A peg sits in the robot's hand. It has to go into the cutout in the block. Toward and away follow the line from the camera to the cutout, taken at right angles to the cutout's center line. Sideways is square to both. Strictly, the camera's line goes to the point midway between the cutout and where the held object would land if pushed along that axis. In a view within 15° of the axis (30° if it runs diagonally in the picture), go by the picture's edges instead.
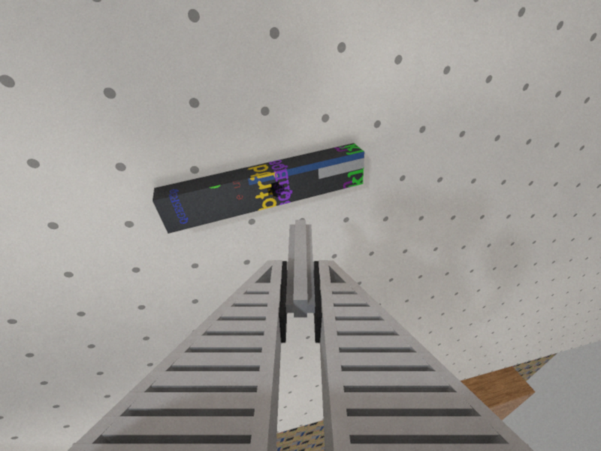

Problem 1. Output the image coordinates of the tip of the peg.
(300, 228)
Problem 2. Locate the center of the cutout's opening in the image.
(276, 189)
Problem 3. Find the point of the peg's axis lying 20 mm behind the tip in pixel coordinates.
(300, 265)
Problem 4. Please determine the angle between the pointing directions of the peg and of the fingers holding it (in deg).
0°
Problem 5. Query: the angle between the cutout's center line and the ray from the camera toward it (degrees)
32°
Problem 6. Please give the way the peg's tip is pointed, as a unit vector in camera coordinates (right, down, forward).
[0.00, -0.62, 0.78]
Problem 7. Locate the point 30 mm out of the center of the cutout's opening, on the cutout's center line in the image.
(293, 223)
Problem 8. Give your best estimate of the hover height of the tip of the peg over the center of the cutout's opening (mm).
40.6 mm
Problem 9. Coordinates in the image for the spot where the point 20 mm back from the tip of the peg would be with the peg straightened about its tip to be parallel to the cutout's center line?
(318, 262)
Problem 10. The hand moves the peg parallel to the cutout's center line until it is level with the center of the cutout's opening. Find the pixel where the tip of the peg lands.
(274, 180)
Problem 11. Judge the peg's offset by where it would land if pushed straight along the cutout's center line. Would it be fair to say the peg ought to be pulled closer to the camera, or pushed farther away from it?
pushed
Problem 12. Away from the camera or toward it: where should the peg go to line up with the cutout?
Away from it
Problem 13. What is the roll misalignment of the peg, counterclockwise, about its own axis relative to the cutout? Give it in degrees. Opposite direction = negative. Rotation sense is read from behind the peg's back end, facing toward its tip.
-5
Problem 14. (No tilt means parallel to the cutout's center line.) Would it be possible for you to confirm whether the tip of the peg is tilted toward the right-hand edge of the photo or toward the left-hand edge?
It is tilted toward the right-hand edge.
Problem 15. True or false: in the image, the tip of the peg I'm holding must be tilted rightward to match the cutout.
False
